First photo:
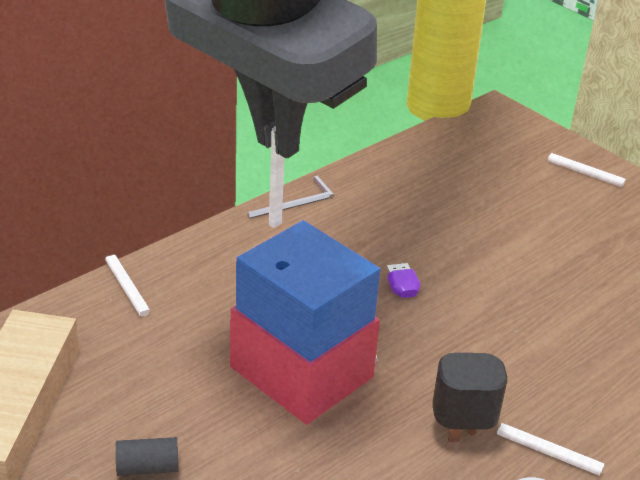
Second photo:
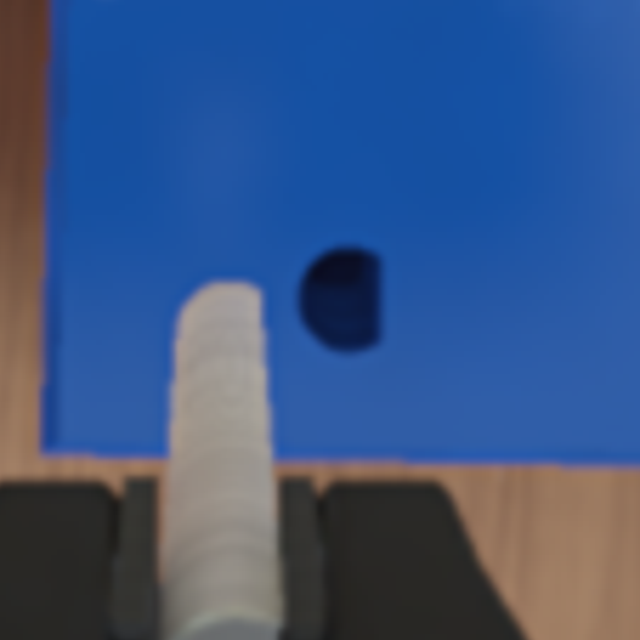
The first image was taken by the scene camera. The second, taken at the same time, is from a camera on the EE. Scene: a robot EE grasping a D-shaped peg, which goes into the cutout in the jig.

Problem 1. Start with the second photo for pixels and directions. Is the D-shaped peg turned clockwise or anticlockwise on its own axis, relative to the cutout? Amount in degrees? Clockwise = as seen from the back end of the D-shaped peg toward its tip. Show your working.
Across its tip, its midline runs from [188, 334] to [270, 334]
Matched to the cutout, that would run from [188, 333] to [270, 335]
So it's rolled about 1° anticlockwise
So: anticlockwise, 1°

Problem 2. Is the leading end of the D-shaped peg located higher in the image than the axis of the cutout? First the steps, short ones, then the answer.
Tip at [229, 334], cutout at [349, 299]
Gap along the axis ≈ 21.5 mm
Pushed straight in, it lands at [228, 263]
Its miss has a component of 36.5 px toward the top of the picture
Scale that way ≈ 13.57 px/mm
Offset = 36.5 / 13.57 = 2.7 mm
So: yes

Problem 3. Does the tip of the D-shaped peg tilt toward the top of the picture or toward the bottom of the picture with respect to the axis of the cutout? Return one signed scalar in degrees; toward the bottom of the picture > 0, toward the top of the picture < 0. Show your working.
Tip at [229, 334]
50 mm back along its center line: [234, 614]
If it were straight, that would be at [234, 614]
The difference has a component of 0.0 px toward the top of the picture
At about 23.17 px/mm, that's 0.0 / 23.17 = 0.0 mm
Its back end leans asin(0.0 / 50) = 0° that way
So: 0
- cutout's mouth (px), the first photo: [282, 265]
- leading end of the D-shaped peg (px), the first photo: [275, 224]
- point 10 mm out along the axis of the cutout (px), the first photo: [283, 251]
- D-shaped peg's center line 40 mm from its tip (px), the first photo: [277, 161]
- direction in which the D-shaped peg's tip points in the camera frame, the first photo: [-0.06, 0.79, 0.60]
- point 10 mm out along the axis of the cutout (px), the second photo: [356, 332]
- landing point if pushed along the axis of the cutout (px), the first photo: [274, 255]

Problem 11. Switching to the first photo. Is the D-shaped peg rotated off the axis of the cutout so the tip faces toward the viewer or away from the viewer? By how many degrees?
0°

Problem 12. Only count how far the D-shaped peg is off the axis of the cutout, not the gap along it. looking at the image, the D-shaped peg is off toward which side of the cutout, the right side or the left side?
the left side

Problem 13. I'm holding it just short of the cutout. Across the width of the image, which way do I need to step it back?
To the right.
